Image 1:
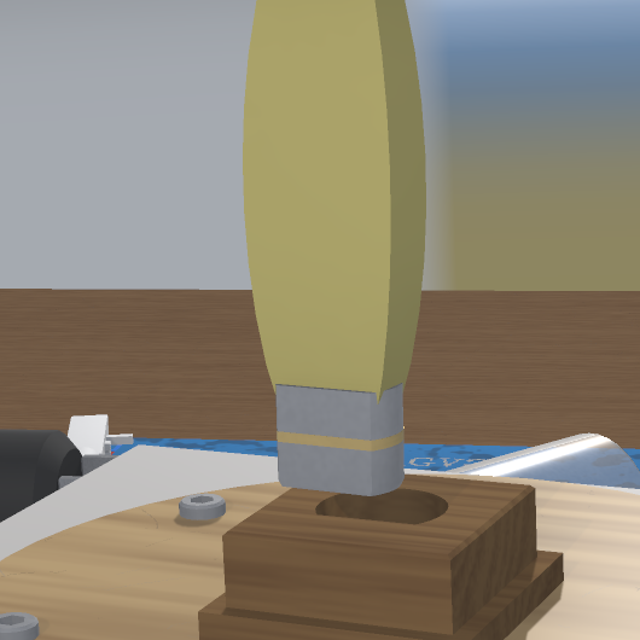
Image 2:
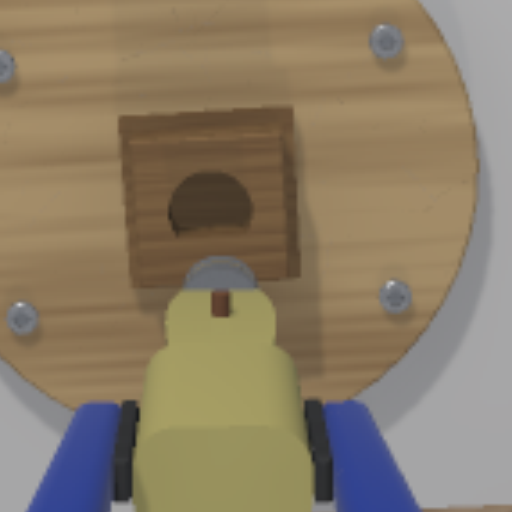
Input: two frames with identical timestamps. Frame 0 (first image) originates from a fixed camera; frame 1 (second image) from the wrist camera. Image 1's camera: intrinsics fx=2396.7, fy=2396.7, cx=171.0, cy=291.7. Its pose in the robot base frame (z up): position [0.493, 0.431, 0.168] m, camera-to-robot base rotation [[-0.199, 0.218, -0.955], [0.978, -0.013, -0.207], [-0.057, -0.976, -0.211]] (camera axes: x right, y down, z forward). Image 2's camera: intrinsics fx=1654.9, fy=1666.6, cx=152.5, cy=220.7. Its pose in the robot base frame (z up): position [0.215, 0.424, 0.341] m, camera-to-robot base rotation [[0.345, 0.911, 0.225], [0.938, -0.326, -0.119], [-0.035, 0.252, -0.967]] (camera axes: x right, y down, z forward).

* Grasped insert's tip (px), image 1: [341, 483]
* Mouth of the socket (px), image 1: [381, 507]
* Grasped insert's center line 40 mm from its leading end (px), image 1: [331, 46]
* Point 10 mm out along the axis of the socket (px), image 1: [377, 407]
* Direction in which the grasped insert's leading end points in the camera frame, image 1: [0.03, 0.98, 0.17]
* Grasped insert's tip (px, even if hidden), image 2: [220, 292]
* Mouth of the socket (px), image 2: [210, 211]
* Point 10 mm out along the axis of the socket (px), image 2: [210, 228]
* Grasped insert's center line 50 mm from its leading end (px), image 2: [221, 396]
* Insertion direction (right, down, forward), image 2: [0.03, -0.25, 0.97]
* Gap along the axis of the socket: 6 mm
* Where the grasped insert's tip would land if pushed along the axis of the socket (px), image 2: [220, 281]
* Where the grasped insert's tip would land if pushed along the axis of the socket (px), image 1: [344, 542]
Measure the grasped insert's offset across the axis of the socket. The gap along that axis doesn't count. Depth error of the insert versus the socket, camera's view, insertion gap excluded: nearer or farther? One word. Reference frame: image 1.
nearer
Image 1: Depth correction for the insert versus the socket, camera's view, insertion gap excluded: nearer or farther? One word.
farther
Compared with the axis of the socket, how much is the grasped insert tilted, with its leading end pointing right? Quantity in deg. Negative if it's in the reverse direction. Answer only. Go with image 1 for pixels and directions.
-1.1
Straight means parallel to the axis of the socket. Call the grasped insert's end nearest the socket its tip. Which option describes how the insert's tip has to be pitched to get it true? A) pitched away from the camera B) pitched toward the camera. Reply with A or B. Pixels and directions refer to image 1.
A
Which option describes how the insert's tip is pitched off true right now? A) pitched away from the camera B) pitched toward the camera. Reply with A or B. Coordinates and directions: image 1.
B
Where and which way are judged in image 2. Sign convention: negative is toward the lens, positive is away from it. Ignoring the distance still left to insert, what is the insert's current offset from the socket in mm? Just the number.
11
